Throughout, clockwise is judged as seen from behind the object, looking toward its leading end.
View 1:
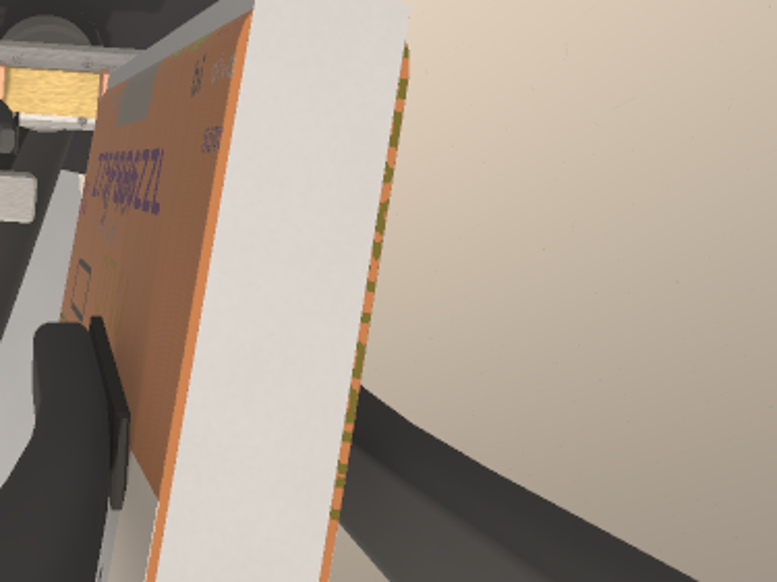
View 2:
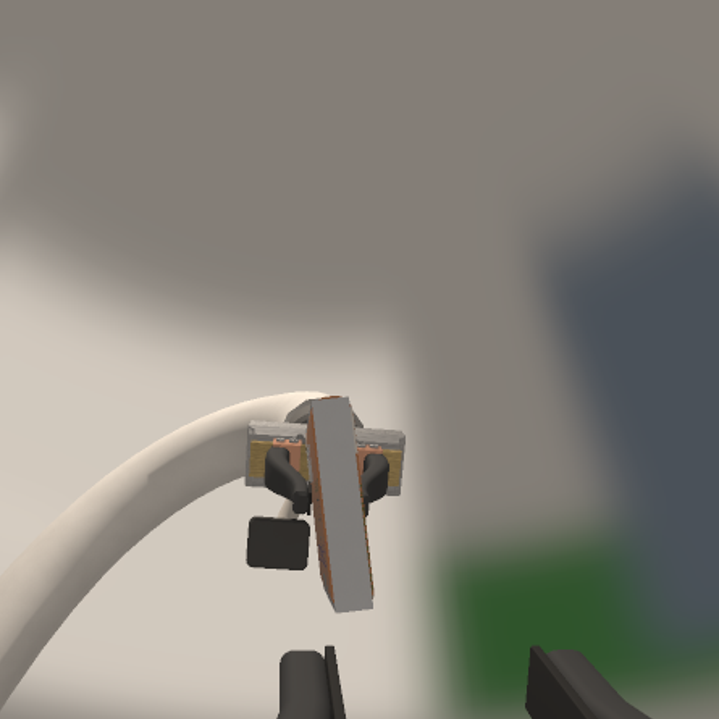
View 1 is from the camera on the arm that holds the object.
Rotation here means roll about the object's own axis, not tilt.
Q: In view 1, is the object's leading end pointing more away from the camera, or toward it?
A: Away

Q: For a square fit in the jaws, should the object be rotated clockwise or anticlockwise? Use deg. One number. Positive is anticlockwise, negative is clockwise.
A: 10

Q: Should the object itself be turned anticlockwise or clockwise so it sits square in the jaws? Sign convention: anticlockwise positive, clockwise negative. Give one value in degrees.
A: 10
